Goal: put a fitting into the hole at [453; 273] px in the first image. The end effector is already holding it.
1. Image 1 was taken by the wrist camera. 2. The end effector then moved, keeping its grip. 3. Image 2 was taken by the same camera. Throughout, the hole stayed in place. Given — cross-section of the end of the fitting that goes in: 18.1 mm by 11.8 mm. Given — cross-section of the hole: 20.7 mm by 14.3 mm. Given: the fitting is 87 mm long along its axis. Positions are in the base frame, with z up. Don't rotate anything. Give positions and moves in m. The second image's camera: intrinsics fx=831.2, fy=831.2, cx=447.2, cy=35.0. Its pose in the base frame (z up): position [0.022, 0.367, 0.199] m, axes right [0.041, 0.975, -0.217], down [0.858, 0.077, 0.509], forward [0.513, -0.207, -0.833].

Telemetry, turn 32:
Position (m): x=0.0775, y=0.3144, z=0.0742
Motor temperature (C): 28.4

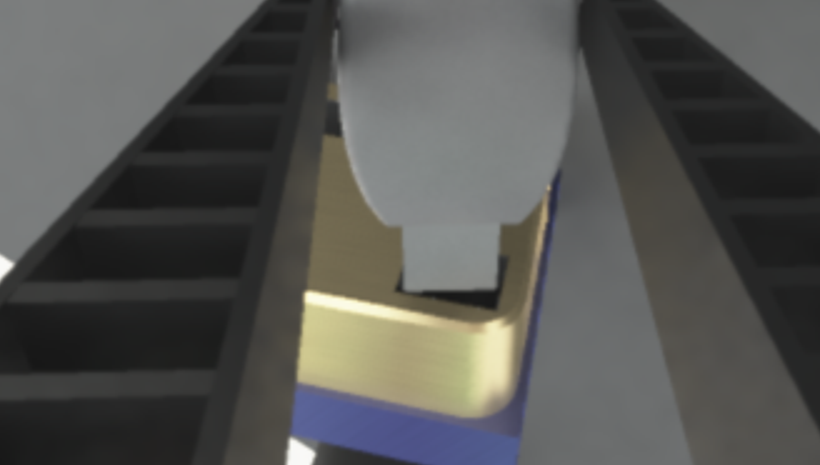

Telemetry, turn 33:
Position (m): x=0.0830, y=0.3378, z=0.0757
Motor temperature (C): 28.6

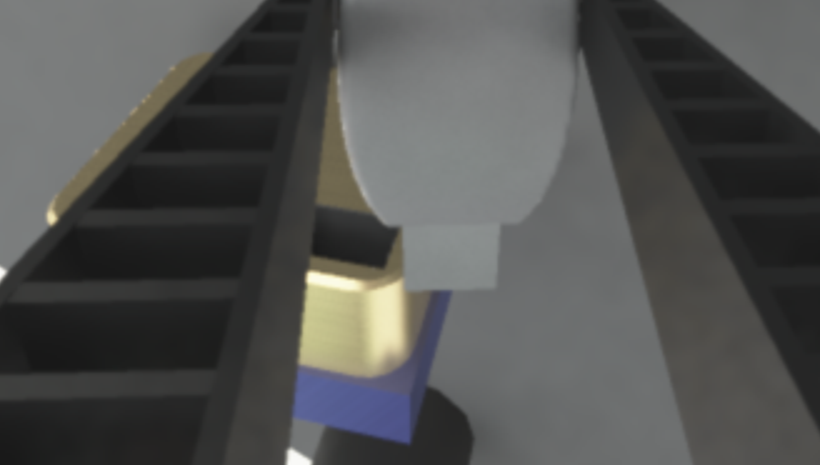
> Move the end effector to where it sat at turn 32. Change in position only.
x=-0.0055, y=-0.0234, z=-0.0015
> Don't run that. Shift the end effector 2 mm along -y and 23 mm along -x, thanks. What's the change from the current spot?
x=-0.0230, y=-0.0020, z=0.0000
